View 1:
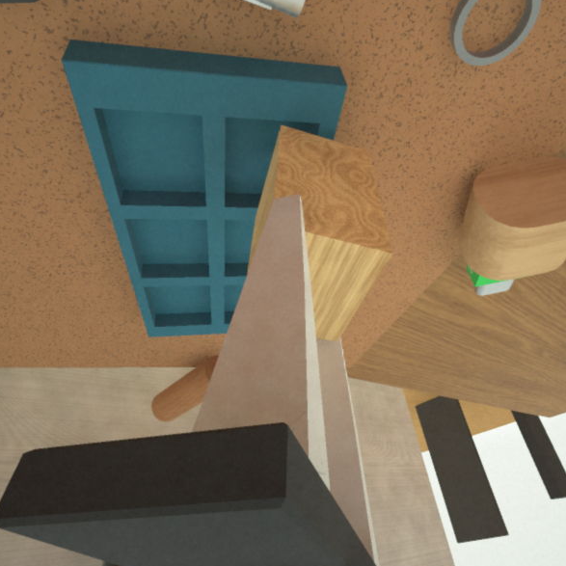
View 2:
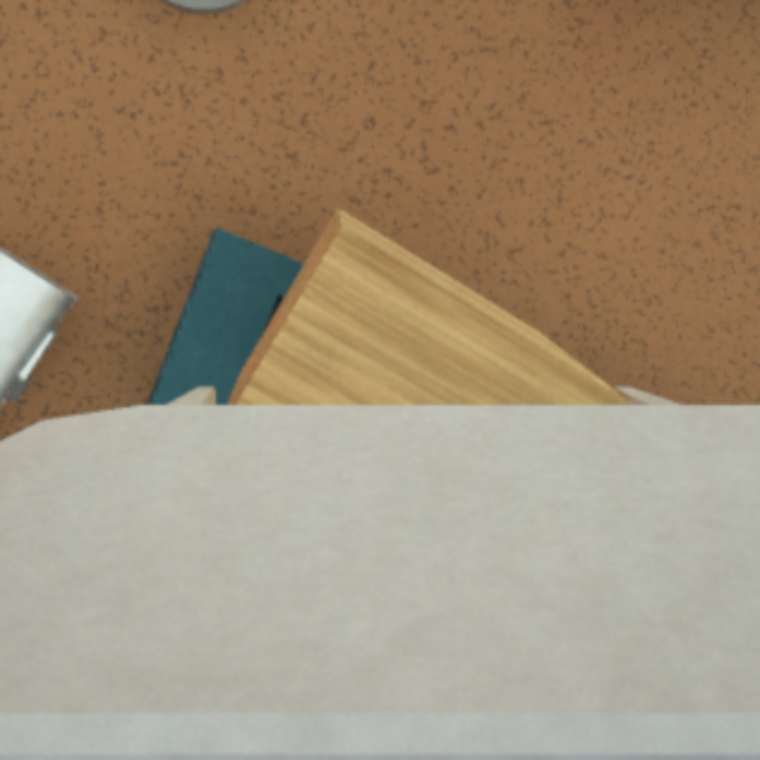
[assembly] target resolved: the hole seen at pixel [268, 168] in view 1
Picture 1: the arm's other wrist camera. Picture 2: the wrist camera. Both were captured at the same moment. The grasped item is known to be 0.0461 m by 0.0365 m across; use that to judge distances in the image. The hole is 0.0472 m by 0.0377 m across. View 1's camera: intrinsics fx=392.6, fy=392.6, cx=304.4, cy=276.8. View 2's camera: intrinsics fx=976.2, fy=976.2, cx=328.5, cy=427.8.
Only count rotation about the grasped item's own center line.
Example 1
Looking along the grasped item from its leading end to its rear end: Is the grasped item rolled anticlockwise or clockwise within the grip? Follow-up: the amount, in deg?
anticlockwise, 31 degrees
